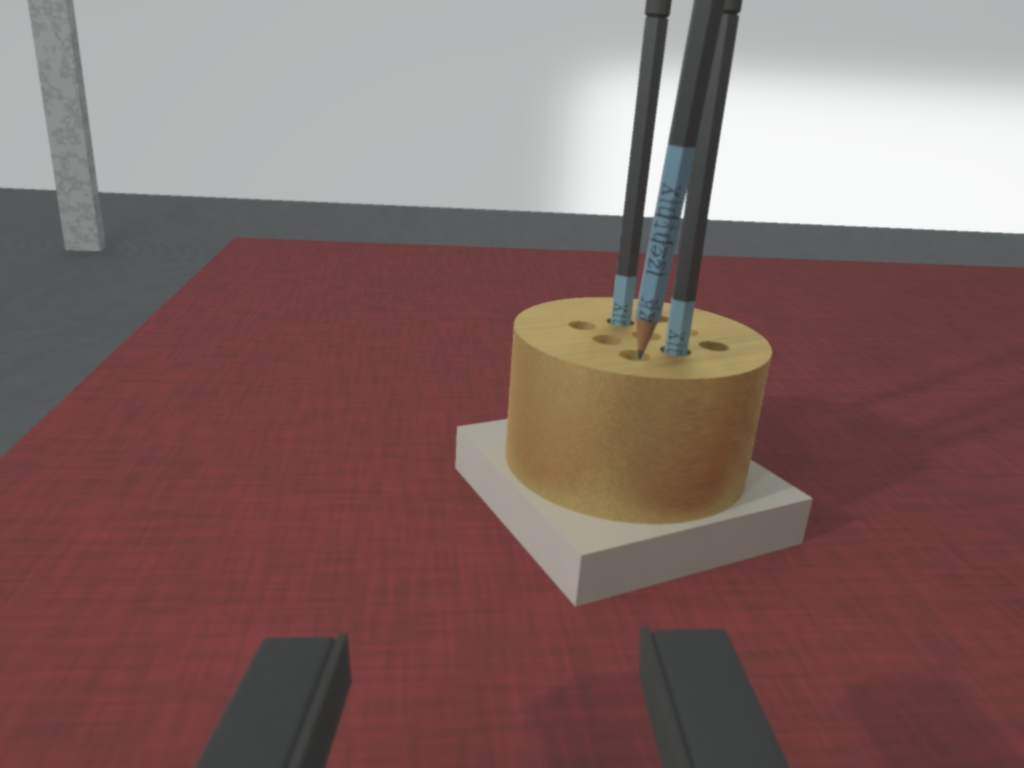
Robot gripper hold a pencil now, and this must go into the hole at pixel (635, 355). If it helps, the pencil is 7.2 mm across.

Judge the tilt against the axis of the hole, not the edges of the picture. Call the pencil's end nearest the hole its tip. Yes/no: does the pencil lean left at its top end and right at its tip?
no
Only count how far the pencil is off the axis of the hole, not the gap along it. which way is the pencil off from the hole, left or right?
right
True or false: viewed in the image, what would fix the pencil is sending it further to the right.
False
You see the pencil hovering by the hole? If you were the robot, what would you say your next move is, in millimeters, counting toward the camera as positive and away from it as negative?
-11.5 mm
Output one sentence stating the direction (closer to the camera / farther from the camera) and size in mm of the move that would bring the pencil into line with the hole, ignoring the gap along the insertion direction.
Move it 11.5 mm farther from the camera.
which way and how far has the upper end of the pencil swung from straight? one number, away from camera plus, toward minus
-5°
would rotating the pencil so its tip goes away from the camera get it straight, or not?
no
